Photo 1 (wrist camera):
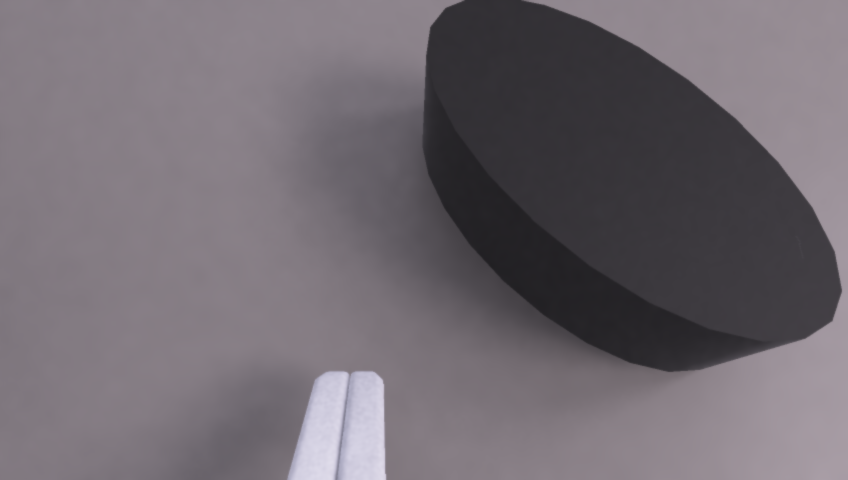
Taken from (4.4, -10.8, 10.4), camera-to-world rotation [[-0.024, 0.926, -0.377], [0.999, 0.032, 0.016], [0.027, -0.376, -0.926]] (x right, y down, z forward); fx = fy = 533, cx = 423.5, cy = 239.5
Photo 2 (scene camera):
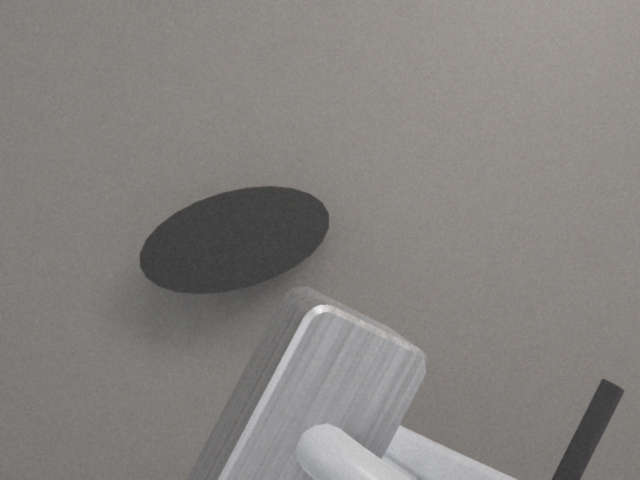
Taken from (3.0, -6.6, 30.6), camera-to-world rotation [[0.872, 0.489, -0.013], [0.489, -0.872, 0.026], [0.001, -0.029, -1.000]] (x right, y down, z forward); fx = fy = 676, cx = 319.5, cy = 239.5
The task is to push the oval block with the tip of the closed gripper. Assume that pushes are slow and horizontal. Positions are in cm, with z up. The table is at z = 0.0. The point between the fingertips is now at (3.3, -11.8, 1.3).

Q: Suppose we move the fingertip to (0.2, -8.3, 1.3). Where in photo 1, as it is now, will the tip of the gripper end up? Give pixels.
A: (550, 218)

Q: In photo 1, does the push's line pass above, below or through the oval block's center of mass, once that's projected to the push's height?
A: Through it

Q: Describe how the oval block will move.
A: It slides along with almost no turn.

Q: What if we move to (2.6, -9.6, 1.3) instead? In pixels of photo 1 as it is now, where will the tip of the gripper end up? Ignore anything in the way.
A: (484, 346)

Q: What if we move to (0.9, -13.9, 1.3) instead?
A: (245, 242)

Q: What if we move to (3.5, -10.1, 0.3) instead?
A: (450, 400)

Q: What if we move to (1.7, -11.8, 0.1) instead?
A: (361, 307)
